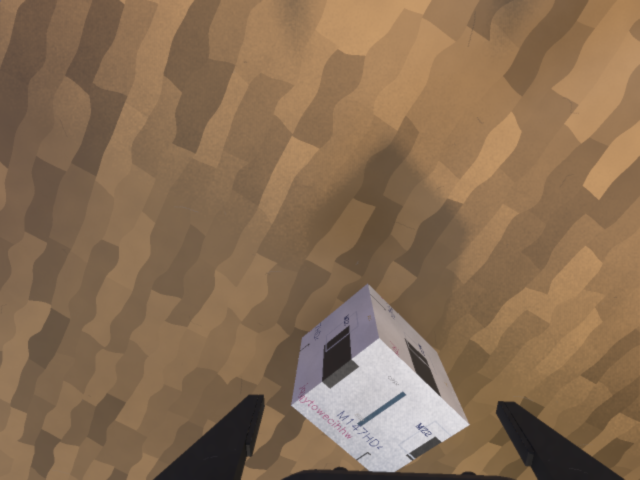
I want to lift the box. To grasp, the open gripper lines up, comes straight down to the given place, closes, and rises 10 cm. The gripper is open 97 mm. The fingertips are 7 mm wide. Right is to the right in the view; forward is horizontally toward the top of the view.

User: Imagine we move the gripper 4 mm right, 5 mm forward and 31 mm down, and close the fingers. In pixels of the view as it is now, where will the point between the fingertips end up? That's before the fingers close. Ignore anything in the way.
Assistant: [380, 348]

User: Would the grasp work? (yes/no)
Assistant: no
